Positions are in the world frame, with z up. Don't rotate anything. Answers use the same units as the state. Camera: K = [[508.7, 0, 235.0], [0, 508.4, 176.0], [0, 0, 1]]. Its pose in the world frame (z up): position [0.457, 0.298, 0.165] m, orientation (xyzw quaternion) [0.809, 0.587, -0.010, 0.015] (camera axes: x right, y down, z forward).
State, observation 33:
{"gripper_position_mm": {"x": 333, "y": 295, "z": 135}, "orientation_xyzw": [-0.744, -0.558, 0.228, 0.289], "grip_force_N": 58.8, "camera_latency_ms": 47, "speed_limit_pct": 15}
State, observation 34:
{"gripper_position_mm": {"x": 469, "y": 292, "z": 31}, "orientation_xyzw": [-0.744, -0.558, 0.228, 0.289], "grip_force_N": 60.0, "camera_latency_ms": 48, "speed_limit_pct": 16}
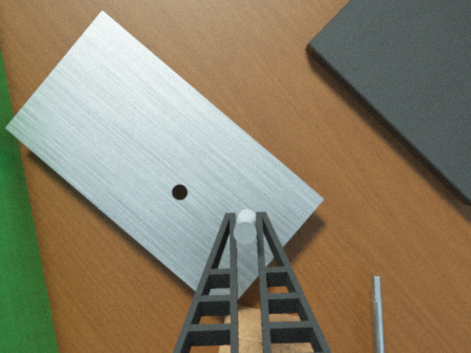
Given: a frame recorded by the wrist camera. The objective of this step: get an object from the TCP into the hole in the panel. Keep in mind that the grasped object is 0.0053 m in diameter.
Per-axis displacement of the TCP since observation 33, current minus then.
{"x": 136, "y": -3, "z": -104}

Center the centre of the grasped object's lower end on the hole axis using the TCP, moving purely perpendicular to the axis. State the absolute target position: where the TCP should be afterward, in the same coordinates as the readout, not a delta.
{"x": 455, "y": 267, "z": 31}
